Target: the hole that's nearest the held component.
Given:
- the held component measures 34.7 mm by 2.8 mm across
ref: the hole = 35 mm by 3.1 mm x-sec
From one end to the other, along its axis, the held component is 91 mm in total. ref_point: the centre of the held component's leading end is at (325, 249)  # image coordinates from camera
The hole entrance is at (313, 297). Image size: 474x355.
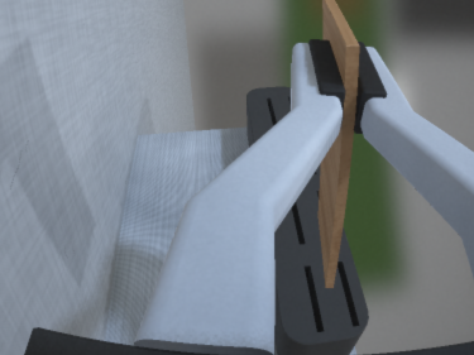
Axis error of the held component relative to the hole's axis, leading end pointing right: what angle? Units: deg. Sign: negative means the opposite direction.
4.1
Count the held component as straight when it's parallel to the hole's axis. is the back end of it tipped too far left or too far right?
left
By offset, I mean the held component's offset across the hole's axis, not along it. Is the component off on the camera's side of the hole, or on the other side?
the other side
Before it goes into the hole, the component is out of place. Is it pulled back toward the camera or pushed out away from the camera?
Pushed out
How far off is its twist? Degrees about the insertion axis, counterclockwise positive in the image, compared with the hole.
-7.0
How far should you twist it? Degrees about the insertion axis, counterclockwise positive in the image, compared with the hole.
+7.0
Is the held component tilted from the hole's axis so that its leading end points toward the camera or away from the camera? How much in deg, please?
toward, 0.8°
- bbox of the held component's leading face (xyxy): [317, 215, 333, 288]
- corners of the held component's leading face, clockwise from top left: (317, 216), (324, 215), (333, 288), (325, 288)
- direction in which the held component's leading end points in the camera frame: [0.11, 0.81, 0.58]
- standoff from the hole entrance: 36.1 mm
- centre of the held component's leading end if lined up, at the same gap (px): (324, 253)
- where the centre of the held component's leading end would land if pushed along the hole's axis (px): (314, 293)
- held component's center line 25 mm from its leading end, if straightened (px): (334, 207)
